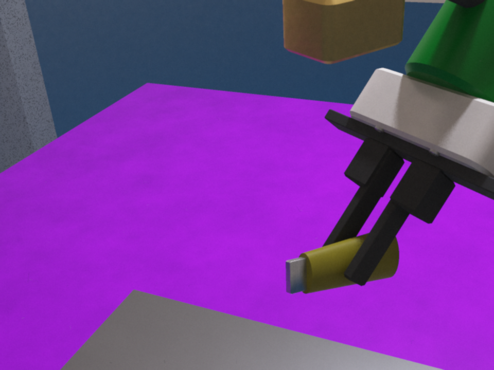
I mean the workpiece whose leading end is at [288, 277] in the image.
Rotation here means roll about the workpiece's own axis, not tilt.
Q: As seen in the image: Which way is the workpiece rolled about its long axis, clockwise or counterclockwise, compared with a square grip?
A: counterclockwise
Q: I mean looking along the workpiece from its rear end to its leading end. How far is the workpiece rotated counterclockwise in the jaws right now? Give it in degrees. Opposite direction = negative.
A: -16
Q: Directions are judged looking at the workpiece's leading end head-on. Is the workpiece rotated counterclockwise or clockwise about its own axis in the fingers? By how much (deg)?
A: counterclockwise, 16 deg
